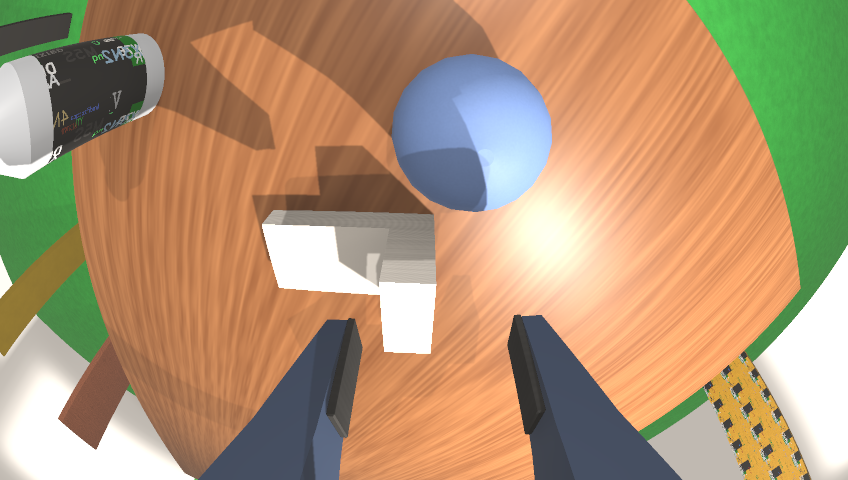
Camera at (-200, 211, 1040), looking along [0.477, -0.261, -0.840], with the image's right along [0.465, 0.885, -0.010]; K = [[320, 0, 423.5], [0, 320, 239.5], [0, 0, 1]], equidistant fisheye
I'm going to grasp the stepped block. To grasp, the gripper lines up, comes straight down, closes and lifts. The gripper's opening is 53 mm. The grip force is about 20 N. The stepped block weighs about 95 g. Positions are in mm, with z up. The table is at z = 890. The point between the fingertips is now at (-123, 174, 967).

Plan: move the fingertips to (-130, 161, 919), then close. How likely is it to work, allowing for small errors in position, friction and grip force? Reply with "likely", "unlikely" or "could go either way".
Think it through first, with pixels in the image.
Open fingertips: (347, 254) and (460, 252)
Their height above the table: 29 mm
Way in: clear.
The fingers overlap it by 27 mm from their tips.
Width at the pads: 22 mm
Once gripped, the pads press on it head-on.
Weight: about 95 g
Center of mass: (369, 266), 28 mm horizontally from the middle of where it's gripped
The pads can hold that.
Answer: likely

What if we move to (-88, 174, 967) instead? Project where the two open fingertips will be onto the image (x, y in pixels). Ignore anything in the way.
(409, 381) and (532, 375)

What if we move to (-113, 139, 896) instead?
(341, 264) and (432, 263)

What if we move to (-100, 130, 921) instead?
(333, 316) and (429, 316)
